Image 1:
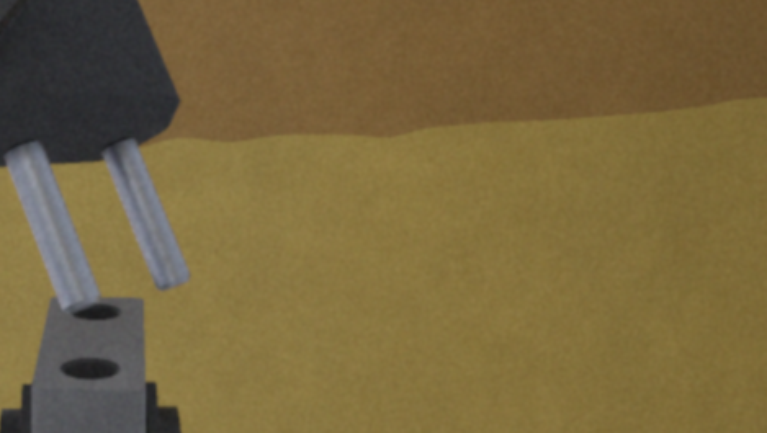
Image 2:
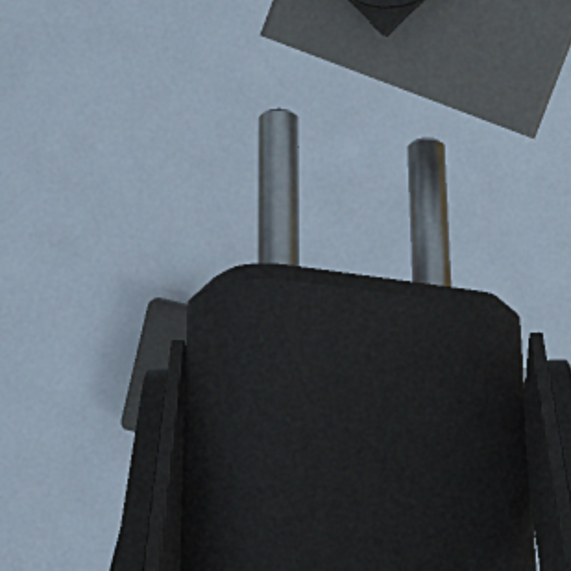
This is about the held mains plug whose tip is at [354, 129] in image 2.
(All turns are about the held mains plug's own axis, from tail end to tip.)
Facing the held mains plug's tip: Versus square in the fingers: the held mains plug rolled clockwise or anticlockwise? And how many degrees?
30.5 degrees anticlockwise
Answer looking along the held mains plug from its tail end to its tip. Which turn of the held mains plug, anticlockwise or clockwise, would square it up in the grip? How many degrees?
30.5 degrees anticlockwise
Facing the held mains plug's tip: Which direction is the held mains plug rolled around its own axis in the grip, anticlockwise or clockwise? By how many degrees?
30.5 degrees anticlockwise
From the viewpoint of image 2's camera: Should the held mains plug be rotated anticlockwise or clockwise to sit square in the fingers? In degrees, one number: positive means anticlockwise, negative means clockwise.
30.5
